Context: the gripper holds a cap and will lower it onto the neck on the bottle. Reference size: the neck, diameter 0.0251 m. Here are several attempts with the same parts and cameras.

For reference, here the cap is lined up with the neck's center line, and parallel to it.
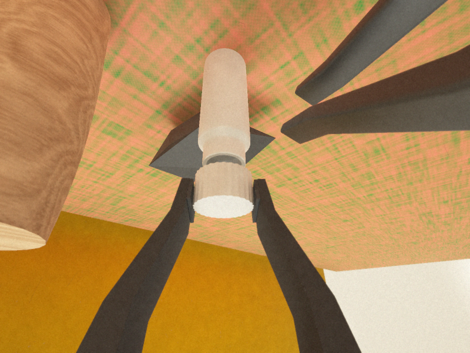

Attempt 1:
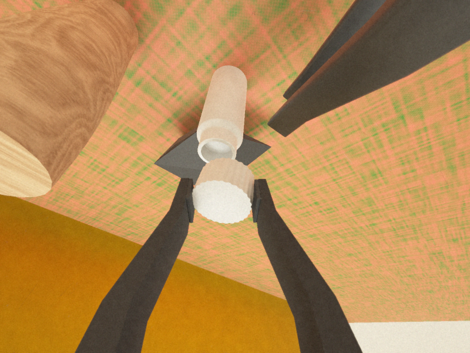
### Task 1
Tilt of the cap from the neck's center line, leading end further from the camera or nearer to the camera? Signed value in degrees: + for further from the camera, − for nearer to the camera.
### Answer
+9.4

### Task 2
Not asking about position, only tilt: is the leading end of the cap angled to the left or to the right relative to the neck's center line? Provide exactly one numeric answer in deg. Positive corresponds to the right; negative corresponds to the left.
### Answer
+6.9

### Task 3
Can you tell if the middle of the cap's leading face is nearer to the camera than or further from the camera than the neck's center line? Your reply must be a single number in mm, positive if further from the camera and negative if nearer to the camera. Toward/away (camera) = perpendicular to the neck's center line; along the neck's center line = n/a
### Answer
-3.7
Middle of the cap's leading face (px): (227, 180)

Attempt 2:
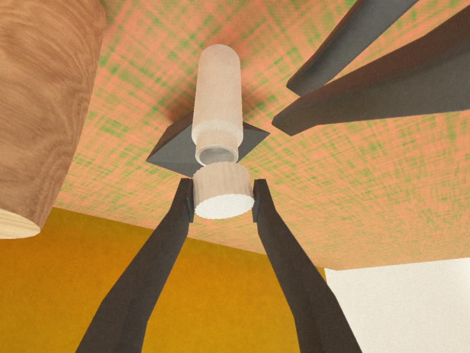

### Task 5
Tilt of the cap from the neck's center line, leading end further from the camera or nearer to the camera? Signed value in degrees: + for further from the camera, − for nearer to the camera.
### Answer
+1.0

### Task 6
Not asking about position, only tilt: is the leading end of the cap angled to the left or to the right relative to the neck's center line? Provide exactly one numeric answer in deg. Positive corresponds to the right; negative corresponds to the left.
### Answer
-8.5
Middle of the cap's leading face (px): (220, 177)

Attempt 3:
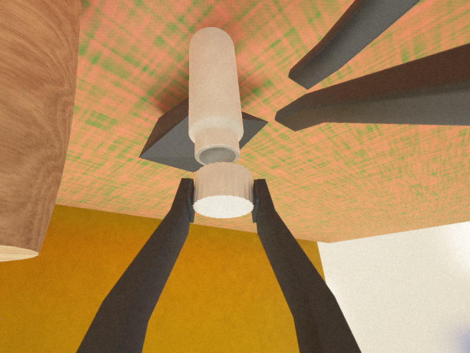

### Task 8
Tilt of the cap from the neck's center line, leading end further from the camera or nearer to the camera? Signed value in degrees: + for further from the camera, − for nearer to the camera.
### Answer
+5.3

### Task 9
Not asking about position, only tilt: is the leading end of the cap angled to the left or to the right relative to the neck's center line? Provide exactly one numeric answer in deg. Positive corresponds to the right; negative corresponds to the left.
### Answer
+3.7

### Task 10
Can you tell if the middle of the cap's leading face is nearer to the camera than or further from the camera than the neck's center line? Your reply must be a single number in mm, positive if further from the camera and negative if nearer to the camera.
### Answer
+4.8
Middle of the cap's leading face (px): (223, 177)

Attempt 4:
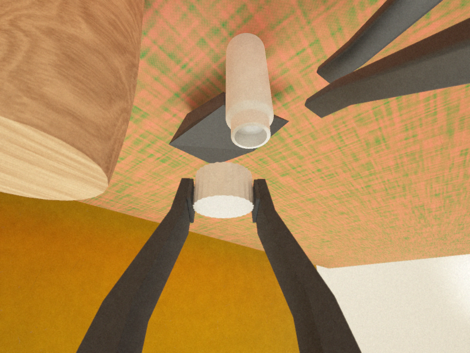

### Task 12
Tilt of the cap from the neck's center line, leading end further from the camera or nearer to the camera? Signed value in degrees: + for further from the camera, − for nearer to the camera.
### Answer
0.0

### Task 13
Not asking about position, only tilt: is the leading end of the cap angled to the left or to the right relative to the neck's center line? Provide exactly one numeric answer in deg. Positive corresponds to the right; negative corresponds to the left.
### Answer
0.0

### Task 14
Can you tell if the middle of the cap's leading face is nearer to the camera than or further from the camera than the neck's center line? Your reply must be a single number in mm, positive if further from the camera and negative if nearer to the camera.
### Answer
-1.5
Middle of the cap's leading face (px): (223, 177)
